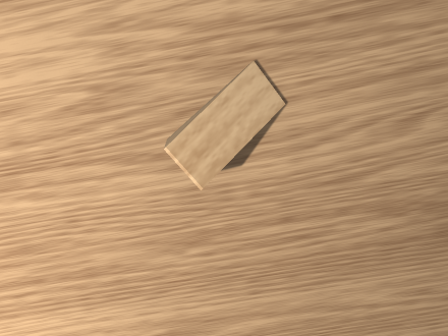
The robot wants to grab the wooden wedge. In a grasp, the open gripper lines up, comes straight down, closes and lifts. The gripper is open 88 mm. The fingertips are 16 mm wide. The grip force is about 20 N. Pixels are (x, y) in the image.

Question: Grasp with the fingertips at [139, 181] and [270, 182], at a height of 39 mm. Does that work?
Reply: No.
